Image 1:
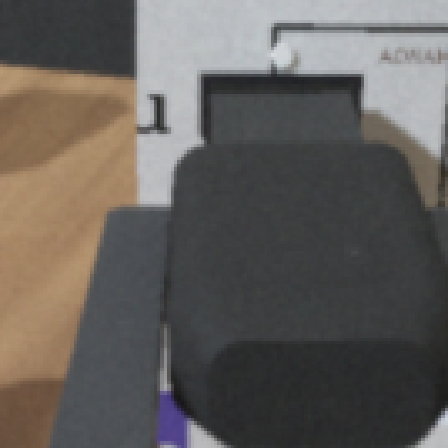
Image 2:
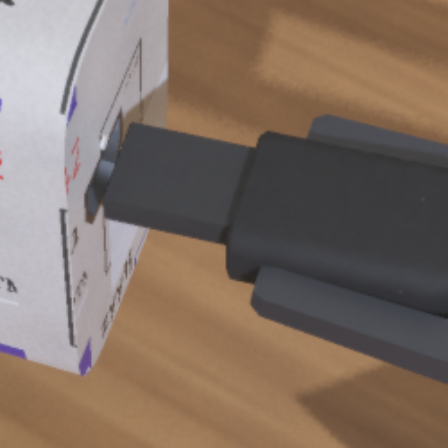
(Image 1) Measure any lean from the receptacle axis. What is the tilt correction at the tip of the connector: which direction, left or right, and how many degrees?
Right, 2°
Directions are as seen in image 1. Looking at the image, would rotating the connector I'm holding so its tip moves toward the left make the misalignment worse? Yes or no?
Yes
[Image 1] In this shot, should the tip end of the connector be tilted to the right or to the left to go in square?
It should be tilted to the right.
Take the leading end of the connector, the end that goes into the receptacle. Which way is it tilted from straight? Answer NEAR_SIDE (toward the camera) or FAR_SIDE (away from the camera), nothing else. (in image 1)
FAR_SIDE
